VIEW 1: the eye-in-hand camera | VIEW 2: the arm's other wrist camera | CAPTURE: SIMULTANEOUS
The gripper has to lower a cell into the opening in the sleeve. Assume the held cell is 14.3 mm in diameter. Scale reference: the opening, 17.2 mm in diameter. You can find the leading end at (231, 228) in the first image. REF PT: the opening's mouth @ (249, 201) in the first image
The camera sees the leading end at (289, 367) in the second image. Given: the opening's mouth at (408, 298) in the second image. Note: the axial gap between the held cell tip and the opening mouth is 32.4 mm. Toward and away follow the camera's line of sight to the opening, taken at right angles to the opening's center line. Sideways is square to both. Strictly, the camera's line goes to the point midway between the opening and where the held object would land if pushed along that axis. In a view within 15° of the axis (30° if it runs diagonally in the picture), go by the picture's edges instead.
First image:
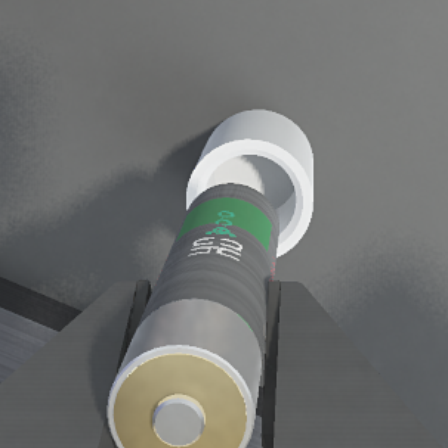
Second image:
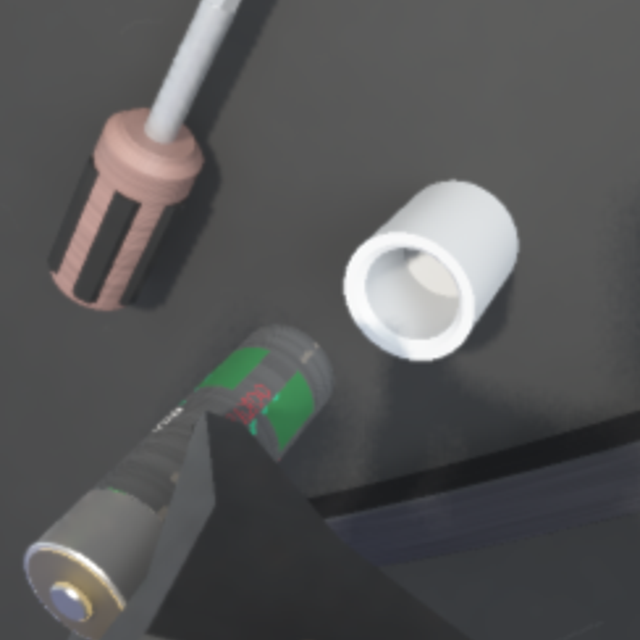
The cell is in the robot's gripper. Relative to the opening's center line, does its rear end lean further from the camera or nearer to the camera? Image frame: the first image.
further
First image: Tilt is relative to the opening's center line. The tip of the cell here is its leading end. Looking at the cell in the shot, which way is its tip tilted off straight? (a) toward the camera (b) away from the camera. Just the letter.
a
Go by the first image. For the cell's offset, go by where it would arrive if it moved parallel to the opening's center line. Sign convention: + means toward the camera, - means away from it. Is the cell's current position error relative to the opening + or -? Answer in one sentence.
The error is +.
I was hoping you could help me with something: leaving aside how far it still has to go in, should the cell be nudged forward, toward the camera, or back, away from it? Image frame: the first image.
back
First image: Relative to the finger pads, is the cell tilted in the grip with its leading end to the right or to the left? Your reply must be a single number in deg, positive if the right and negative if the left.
1
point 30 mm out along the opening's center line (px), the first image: (235, 261)
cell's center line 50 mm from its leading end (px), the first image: (180, 416)
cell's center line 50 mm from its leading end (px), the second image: (75, 597)
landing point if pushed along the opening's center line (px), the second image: (380, 275)
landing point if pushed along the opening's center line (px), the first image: (247, 169)
